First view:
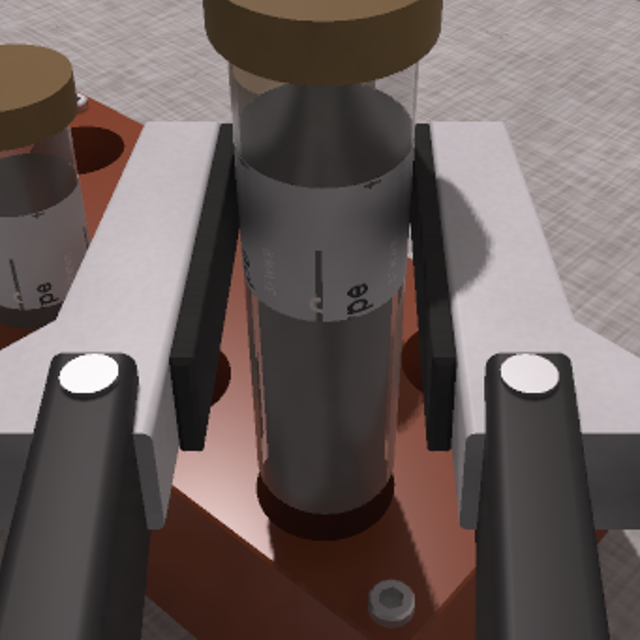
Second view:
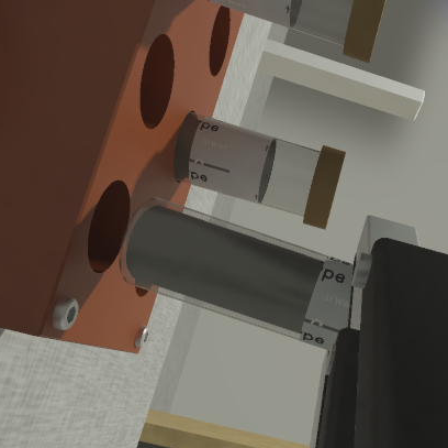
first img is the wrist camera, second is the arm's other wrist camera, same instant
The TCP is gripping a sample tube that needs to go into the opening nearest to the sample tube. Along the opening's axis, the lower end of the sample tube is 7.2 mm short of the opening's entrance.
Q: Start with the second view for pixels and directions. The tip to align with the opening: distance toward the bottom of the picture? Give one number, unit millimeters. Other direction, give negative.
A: -0.9
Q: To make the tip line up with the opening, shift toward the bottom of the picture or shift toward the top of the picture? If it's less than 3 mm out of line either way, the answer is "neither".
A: neither
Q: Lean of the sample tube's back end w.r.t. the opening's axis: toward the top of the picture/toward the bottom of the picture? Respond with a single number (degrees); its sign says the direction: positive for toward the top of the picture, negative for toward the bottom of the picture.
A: -4
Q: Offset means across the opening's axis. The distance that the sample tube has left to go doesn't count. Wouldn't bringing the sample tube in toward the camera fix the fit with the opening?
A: No
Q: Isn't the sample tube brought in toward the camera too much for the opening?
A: Yes
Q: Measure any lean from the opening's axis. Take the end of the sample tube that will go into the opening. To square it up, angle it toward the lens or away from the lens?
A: Toward the lens
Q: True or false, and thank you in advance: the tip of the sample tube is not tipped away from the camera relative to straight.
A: False
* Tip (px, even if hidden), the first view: (326, 458)
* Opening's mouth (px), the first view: (325, 483)
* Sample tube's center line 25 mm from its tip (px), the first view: (325, 344)
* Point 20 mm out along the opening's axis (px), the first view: (323, 388)
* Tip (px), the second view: (140, 239)
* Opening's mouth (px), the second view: (110, 227)
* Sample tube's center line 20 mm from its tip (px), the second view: (228, 269)
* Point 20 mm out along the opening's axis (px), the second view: (201, 251)
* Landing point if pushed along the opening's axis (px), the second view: (107, 230)
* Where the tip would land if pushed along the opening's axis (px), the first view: (326, 491)
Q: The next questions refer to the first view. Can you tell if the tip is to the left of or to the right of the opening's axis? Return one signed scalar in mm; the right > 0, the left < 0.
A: 0.2
